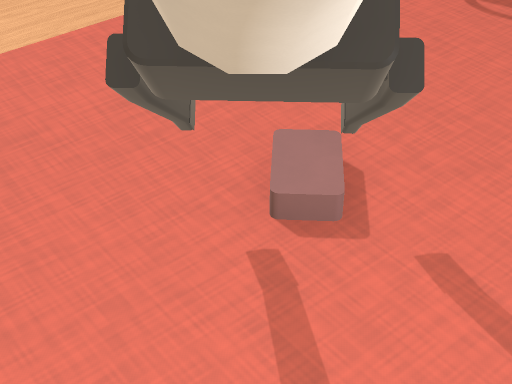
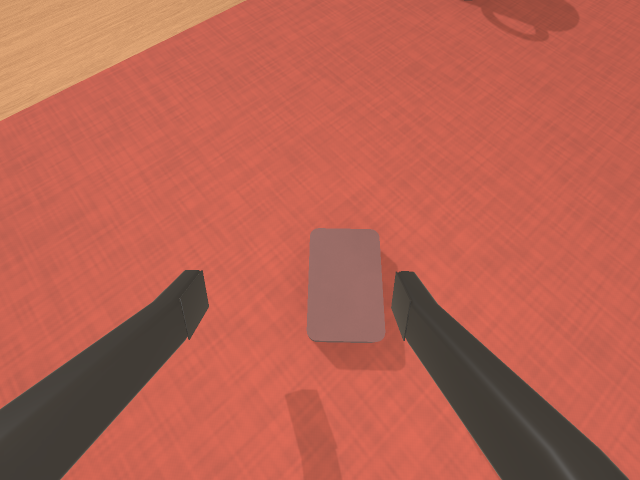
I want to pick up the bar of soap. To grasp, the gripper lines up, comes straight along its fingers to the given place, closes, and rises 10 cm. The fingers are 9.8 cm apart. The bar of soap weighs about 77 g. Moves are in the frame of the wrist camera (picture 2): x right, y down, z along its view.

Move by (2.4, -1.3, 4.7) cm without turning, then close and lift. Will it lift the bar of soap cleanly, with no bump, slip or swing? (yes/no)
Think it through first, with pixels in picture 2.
Open fingertips: (267, 258) and (409, 259)
Their height above the table: 3.3 cm
Way in: clear.
Between the pads: nothing. They close 0.1 cm to the side of it.
Answer: no
